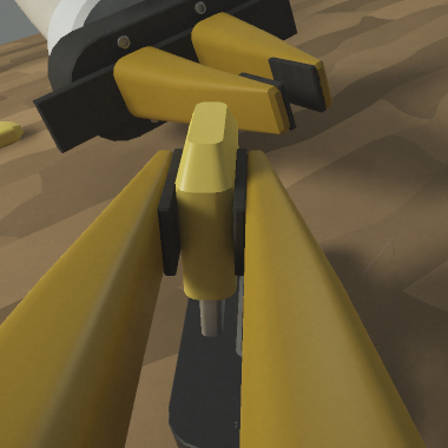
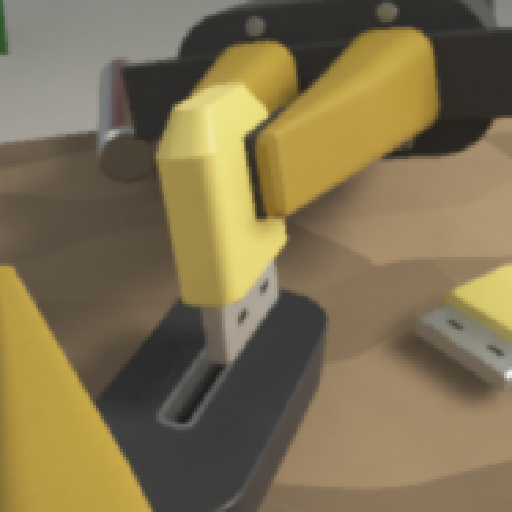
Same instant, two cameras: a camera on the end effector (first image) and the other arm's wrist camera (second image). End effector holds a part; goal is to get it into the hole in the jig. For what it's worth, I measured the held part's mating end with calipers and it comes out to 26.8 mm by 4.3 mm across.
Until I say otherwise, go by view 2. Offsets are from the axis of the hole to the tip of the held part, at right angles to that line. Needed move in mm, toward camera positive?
1.9 mm
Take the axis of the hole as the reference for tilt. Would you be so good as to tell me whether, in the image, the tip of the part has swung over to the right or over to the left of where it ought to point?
It has swung 10° over to the right.
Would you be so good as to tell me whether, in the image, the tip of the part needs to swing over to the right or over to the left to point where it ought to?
It needs to swing 10° over to the left.
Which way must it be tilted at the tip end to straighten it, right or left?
left
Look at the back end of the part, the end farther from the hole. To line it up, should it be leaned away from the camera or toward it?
Toward it
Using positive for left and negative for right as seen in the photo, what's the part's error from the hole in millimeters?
-7.1 mm
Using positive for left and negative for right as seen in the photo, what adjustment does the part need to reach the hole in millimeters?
+7.1 mm
